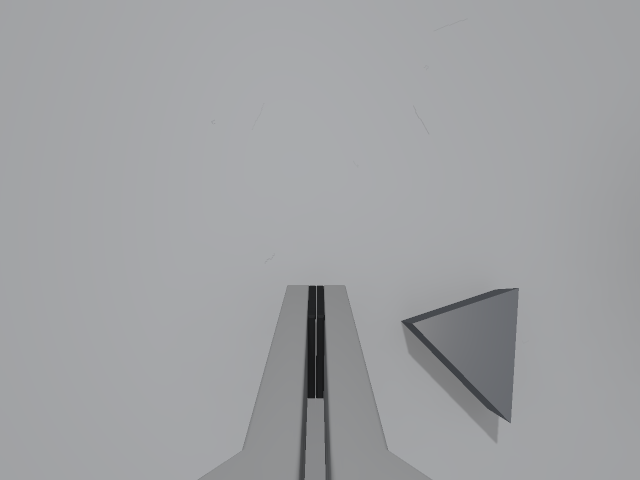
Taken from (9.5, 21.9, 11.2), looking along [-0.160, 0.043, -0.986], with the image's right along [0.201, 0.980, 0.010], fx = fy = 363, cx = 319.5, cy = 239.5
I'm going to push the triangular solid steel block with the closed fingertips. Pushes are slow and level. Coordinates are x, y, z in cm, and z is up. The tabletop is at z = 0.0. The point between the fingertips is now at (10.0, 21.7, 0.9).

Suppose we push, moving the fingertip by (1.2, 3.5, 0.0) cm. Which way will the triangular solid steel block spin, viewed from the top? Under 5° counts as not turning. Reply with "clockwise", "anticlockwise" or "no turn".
clockwise

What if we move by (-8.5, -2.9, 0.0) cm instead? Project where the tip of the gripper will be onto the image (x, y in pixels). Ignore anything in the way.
(169, 68)

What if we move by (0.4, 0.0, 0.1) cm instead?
(319, 338)

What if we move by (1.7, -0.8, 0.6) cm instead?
(299, 400)

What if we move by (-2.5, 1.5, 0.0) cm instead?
(350, 226)
